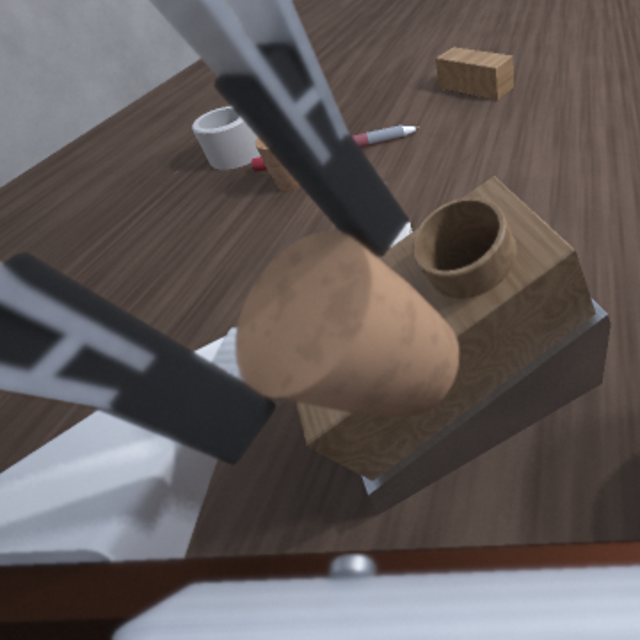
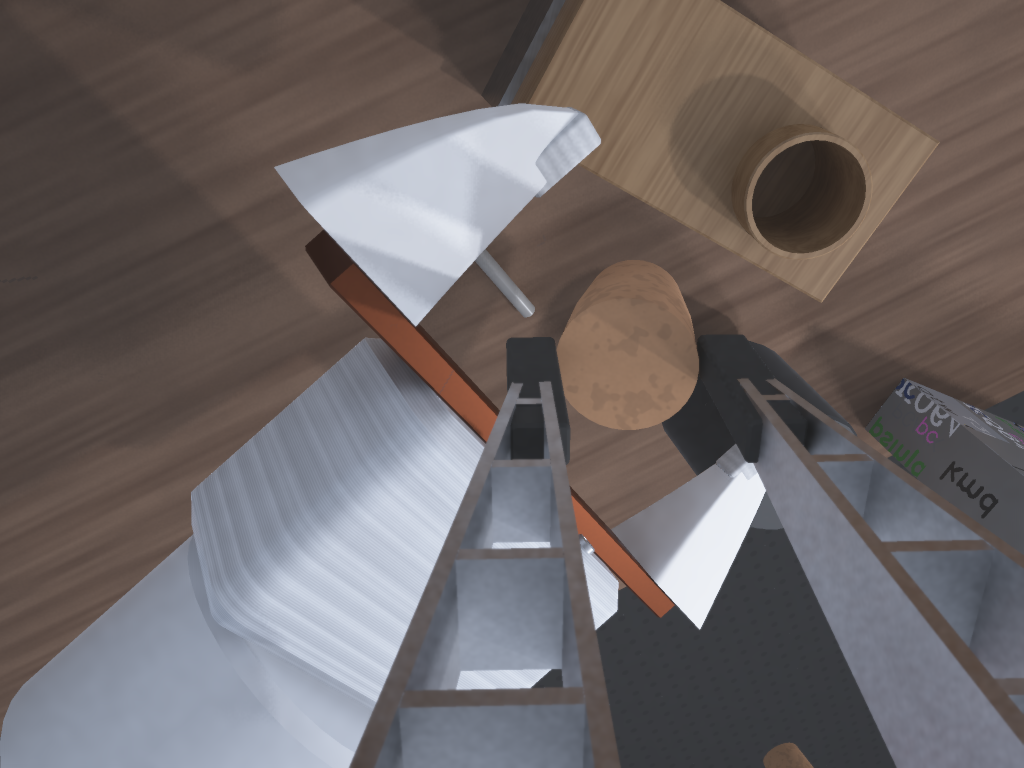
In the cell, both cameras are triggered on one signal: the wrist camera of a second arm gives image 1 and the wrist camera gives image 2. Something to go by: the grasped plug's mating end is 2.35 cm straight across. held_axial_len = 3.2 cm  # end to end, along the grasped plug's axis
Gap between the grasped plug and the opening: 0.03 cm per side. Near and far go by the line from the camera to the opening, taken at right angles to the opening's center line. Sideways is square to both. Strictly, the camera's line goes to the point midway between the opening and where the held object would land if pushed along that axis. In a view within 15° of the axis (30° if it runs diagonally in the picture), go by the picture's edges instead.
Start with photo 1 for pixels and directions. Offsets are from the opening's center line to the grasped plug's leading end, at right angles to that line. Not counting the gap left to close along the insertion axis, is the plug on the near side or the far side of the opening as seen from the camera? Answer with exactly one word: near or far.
near
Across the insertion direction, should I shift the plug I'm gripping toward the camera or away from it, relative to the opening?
I should shift it away from the camera.
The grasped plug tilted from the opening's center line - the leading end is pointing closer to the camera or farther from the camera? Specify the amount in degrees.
farther, 5°
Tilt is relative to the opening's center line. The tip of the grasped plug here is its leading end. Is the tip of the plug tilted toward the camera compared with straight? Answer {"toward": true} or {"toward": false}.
{"toward": false}
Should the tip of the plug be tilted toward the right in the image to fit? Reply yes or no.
no
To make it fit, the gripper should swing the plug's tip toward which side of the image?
Left
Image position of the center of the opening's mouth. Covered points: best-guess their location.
[457, 233]
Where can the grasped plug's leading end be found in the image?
[413, 362]
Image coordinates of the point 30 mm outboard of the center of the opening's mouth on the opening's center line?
[410, 154]
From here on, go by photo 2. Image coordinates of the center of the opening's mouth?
[808, 198]
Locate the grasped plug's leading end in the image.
[633, 306]
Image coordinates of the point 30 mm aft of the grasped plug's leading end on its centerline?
[626, 362]
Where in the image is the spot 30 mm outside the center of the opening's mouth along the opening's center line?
[863, 236]
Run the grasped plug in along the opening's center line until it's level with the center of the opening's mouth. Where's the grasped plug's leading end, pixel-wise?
[624, 285]
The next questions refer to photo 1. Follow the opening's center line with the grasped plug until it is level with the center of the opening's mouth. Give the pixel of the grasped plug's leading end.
[439, 388]
